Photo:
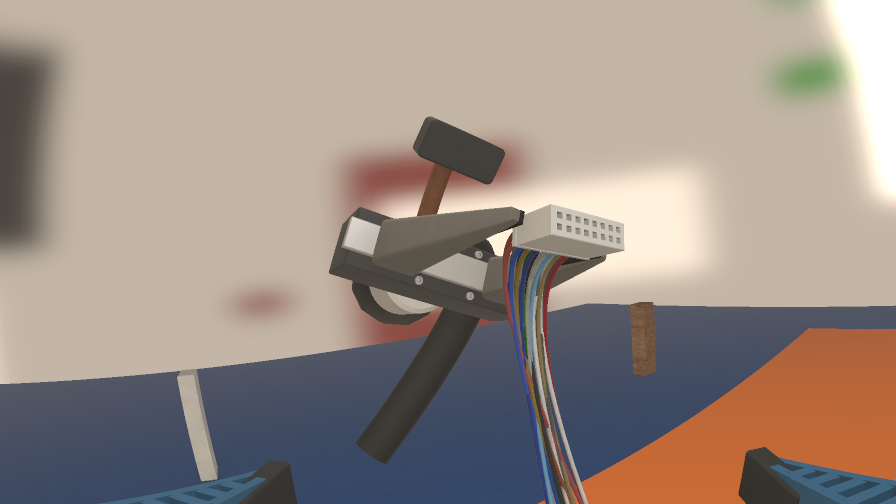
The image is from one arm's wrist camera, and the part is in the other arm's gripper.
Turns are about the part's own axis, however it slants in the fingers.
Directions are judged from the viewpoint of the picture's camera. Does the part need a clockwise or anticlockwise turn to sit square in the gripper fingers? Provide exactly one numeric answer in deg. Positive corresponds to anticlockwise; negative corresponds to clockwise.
-9
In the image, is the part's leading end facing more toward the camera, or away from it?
toward
